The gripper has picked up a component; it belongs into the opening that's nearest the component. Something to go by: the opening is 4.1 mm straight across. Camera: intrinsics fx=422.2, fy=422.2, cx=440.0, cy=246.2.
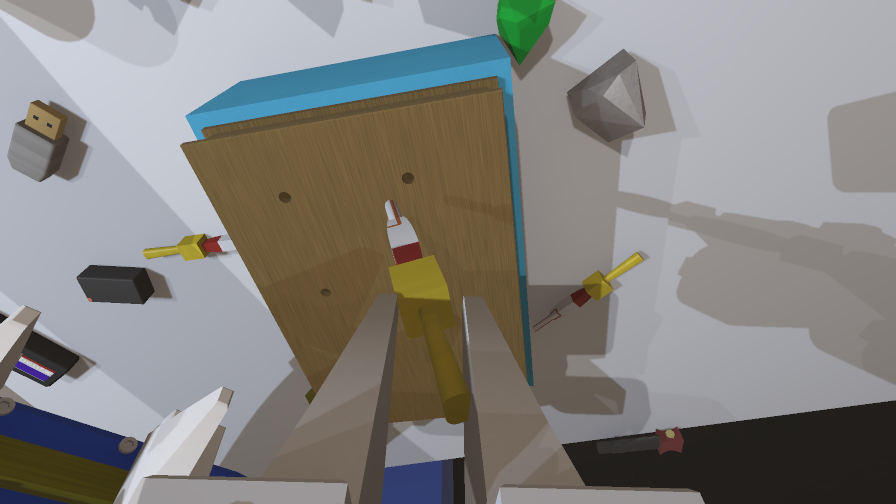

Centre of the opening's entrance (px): (408, 178)
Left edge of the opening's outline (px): (401, 177)
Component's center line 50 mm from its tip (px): (424, 306)
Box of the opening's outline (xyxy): [401, 172, 414, 184]
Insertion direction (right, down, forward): [0.01, -0.57, 0.82]
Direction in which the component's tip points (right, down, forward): [-0.23, -0.46, 0.86]
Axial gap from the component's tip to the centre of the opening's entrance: 16.9 mm
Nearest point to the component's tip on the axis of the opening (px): (404, 204)
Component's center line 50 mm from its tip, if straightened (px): (364, 334)
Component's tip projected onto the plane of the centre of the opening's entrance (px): (396, 179)

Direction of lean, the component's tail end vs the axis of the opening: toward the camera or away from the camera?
Toward

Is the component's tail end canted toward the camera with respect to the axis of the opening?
Yes

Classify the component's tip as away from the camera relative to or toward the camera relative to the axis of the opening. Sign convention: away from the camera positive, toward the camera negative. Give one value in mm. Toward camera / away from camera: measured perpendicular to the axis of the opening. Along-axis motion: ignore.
1.2

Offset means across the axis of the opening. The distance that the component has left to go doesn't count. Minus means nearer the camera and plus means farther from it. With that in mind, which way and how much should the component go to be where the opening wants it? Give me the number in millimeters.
-1.2 mm

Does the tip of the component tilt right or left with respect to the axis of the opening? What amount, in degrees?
Left, 12°
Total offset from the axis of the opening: 3.8 mm
